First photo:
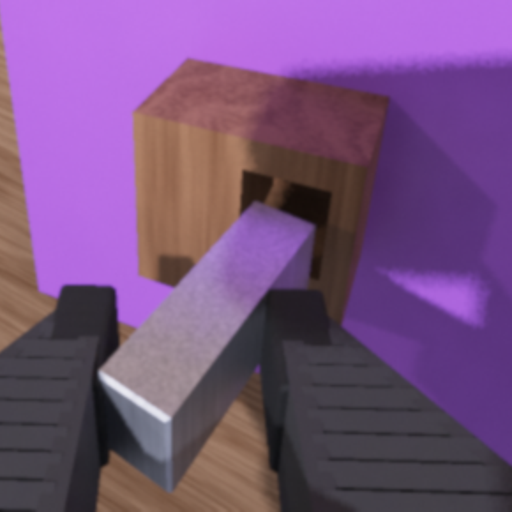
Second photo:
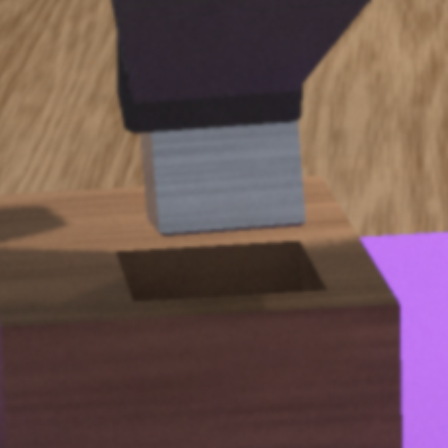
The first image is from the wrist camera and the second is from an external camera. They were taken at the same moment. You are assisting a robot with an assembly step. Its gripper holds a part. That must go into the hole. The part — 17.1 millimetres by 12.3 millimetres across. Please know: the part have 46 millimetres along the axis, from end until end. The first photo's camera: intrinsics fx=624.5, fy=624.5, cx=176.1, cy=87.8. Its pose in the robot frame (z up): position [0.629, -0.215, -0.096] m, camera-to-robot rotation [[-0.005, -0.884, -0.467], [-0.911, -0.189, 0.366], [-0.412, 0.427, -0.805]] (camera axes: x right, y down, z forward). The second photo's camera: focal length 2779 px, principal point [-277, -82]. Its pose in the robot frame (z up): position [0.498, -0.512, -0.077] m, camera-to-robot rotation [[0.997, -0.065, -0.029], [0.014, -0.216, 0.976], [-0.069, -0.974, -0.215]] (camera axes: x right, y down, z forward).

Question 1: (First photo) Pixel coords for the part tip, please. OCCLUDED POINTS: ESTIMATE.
[282, 246]
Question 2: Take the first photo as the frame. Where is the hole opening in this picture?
[281, 226]
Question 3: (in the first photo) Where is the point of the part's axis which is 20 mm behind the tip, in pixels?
[228, 314]
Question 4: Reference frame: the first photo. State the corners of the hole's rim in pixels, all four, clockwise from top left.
[242, 169], [332, 192], [319, 281], [236, 255]
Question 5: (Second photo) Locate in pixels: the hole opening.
[218, 270]
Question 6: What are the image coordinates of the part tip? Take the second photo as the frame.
[225, 225]
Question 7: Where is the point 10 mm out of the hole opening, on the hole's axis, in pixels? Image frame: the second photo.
[215, 191]
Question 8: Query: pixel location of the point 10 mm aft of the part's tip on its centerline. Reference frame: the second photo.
[218, 141]
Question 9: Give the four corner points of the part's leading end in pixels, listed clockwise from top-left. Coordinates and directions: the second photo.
[152, 223], [284, 213], [300, 226], [163, 236]
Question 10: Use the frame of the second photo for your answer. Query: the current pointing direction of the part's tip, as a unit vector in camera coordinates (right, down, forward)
[0.08, 1.00, 0.03]
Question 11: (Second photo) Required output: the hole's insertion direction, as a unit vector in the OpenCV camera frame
[0.07, 0.97, 0.22]
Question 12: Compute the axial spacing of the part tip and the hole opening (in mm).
6
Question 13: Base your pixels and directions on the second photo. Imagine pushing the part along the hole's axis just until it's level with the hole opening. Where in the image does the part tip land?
[226, 275]
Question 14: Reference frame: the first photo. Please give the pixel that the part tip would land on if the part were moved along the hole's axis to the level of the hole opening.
[291, 226]
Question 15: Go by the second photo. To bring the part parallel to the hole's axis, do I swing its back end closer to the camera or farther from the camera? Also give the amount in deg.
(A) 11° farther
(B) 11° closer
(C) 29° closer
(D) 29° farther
B
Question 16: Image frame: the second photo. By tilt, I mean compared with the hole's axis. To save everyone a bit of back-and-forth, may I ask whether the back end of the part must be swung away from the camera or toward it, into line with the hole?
Toward
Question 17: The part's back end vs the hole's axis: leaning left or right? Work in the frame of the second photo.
left
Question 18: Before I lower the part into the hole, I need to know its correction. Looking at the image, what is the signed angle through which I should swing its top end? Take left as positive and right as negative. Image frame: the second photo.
-3°
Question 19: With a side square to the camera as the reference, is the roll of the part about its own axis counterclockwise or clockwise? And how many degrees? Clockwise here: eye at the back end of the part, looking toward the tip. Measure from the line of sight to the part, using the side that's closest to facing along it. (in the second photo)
8° counterclockwise
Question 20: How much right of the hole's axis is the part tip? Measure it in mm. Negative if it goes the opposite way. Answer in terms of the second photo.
+1
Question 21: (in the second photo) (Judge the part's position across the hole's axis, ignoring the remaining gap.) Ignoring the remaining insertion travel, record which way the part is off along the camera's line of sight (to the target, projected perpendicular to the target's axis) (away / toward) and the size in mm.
Toward, 2 mm
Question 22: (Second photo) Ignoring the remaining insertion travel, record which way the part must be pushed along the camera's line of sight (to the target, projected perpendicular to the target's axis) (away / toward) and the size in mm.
Away, 2 mm
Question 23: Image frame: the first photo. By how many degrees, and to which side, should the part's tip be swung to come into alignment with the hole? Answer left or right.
10 degrees, left
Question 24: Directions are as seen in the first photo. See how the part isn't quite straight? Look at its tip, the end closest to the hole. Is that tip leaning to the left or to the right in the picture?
Right
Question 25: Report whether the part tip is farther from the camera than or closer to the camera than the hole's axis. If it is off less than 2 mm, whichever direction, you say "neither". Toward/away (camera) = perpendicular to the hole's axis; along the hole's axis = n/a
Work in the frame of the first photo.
neither
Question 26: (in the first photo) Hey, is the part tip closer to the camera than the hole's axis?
yes
